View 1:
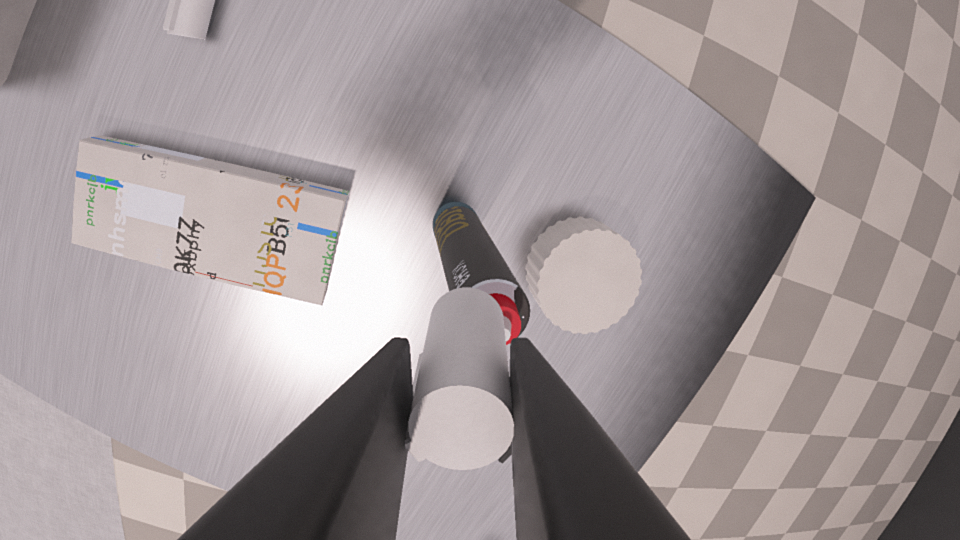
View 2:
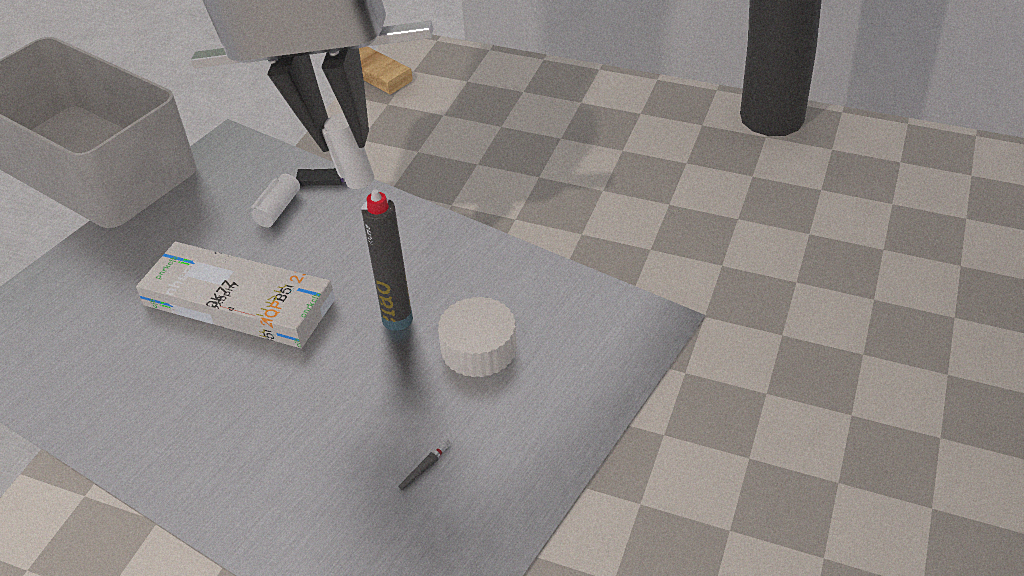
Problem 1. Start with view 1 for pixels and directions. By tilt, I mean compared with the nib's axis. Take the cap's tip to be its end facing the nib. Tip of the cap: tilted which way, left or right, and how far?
8.0° to the right
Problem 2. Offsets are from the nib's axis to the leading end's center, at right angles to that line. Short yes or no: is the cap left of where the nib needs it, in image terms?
Yes
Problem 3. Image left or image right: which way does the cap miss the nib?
Image left
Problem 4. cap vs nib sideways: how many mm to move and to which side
6.9 mm, right
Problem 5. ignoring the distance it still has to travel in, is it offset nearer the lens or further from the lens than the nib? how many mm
nearer the lens, 8.7 mm
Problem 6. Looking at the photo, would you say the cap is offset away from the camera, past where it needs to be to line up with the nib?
No
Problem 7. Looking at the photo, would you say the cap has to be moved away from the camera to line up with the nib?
Yes
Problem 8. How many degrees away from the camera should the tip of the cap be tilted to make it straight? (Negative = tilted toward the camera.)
-2.8°
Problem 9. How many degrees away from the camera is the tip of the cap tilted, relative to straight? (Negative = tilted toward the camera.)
2.8°
